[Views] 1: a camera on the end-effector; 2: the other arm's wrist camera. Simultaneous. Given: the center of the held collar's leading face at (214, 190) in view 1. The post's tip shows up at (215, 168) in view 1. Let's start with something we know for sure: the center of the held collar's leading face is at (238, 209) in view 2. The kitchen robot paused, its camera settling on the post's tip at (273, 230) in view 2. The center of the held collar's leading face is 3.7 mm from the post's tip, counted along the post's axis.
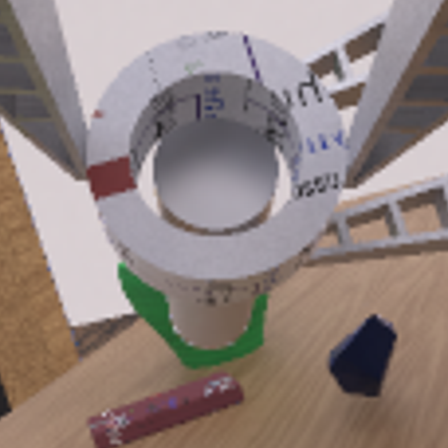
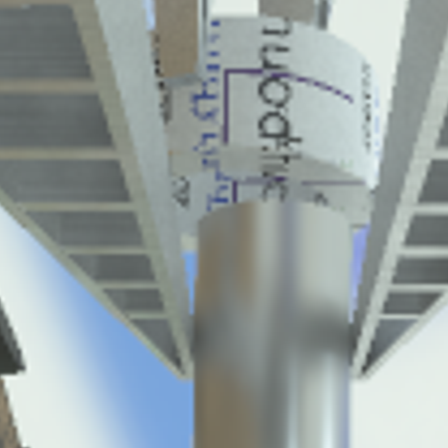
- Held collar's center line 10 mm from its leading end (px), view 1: (215, 169)
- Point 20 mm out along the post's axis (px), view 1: (217, 121)
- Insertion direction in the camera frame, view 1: [0.03, 0.17, 0.99]
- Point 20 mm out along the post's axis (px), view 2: (274, 91)
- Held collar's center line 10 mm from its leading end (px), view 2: (239, 141)
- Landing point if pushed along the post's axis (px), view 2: (238, 235)
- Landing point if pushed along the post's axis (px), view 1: (214, 197)
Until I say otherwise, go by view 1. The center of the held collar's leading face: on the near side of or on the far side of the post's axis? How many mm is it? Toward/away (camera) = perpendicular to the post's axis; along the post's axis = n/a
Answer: 5.3 mm to the near side
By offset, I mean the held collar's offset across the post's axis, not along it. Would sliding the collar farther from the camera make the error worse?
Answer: No
